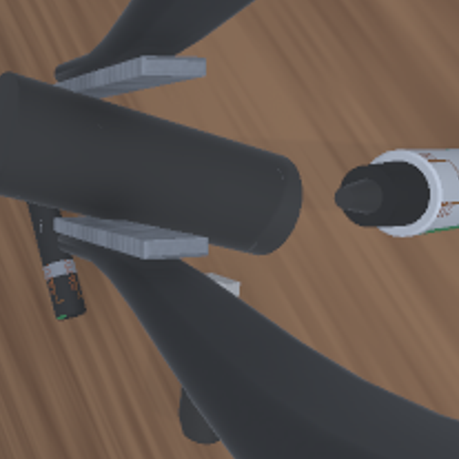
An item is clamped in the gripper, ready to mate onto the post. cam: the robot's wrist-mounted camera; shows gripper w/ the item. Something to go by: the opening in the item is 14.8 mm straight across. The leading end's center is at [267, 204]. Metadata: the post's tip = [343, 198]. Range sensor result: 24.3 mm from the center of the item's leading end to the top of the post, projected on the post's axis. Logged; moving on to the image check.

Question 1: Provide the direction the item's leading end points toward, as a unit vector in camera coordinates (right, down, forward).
[0.87, 0.23, 0.44]

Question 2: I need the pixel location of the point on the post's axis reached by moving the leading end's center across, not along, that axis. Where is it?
[268, 204]

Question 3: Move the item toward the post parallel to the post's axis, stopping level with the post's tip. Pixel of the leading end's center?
[342, 198]

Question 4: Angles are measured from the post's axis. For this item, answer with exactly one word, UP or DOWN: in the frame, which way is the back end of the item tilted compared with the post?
UP

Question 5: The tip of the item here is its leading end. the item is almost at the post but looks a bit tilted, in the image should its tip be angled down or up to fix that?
its tip should be angled up.

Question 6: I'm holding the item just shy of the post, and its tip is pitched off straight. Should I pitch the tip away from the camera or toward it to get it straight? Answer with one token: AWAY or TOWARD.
AWAY

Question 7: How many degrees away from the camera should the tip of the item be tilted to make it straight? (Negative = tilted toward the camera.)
13.0°

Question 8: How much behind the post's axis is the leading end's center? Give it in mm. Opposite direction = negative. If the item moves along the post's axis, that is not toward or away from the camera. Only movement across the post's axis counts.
0.2

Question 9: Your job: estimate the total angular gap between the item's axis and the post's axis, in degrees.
20.5
